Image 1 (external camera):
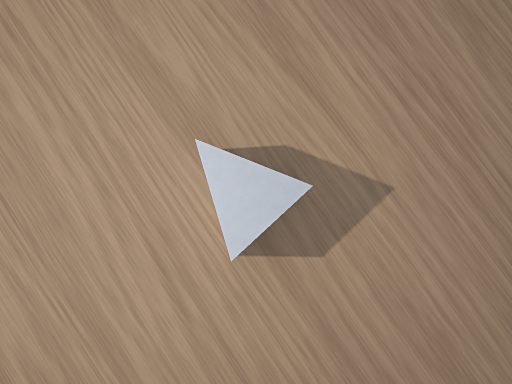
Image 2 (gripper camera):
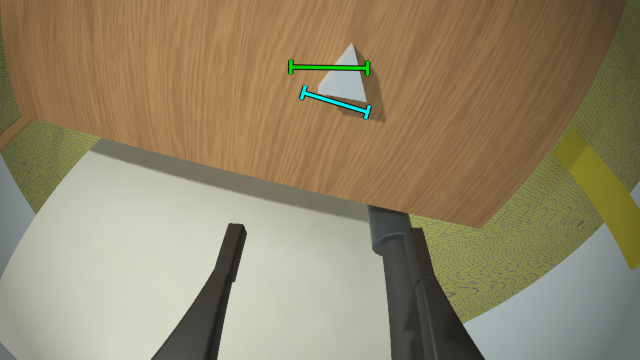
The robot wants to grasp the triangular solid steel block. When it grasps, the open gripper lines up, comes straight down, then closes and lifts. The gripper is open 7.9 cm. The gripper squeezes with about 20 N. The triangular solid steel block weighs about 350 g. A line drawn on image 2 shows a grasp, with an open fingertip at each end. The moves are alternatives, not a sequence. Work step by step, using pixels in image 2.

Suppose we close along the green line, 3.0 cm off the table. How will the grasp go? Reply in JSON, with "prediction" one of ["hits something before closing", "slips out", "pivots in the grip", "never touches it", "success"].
Open fingertips: (290, 66) and (367, 68)
Way in: clear.
Between the pads: nothing. They close 0.2 cm short of it.
Answer: {"prediction": "never touches it"}

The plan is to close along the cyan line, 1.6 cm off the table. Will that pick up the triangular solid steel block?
Open fingertips: (303, 92) and (367, 112)
Way in: clear.
Between the pads: nothing. They close 0.6 cm to the side of it.
Answer: No
